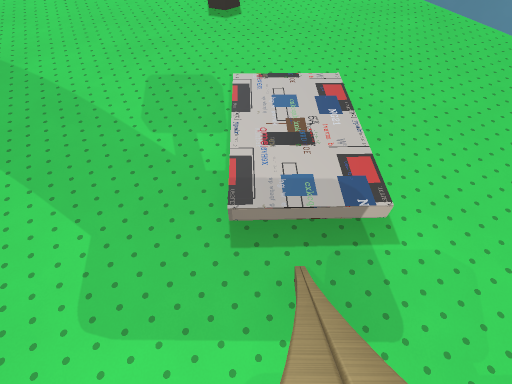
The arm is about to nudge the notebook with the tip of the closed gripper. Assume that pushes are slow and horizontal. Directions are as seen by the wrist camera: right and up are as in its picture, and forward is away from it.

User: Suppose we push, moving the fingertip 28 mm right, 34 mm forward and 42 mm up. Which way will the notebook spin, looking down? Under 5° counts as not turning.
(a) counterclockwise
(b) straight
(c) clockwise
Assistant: a

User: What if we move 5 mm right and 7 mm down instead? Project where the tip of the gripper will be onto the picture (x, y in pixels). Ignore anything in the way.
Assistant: [309, 287]
